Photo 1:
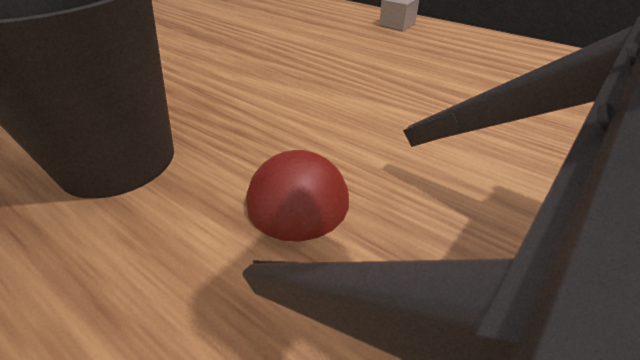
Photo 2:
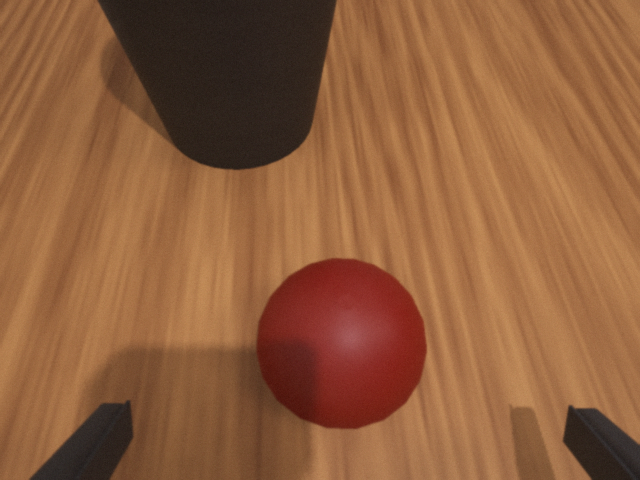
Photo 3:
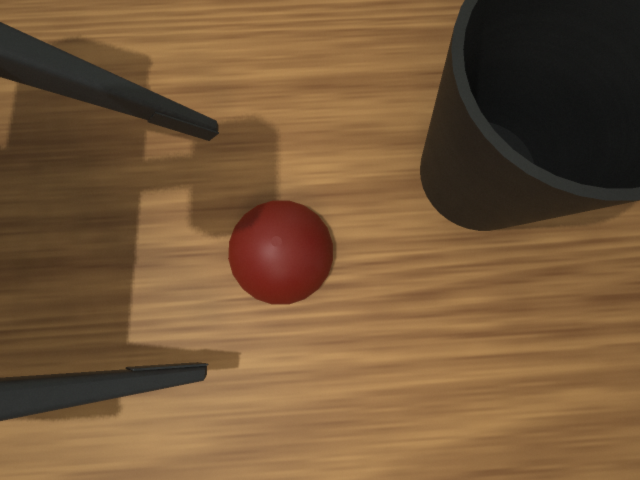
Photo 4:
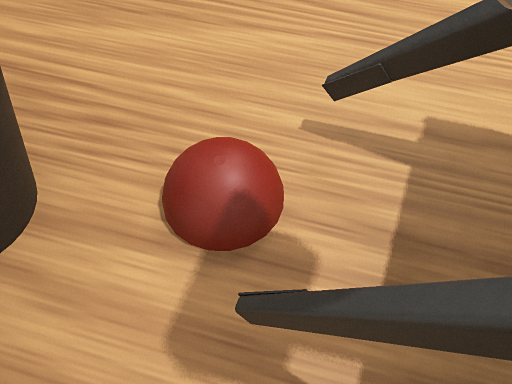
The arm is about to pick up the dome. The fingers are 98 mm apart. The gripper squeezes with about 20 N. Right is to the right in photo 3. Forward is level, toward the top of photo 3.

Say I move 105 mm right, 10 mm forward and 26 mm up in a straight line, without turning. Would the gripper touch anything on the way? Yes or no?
Yes
